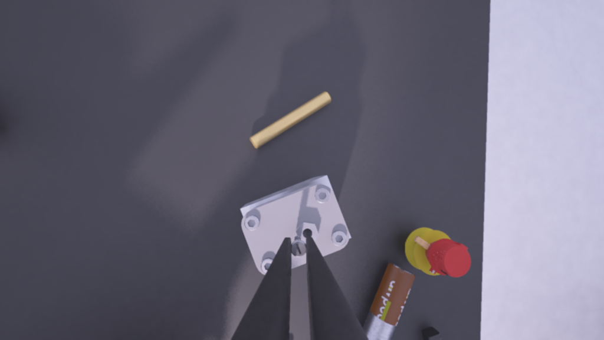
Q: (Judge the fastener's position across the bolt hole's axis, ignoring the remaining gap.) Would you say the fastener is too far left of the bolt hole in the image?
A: Yes

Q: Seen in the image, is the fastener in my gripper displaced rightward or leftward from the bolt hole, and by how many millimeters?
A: Leftward, 4 mm

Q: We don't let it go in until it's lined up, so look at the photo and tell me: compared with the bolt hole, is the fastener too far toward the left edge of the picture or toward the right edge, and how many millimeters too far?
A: Toward the left edge, 4 mm

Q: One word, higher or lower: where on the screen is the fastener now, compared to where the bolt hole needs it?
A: lower

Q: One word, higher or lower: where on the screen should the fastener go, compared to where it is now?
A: higher

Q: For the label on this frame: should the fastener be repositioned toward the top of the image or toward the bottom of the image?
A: Top

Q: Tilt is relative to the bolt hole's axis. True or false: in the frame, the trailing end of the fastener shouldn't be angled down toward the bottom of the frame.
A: False

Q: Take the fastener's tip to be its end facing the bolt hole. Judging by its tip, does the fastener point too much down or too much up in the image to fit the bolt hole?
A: down

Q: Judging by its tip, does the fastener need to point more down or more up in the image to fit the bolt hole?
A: up
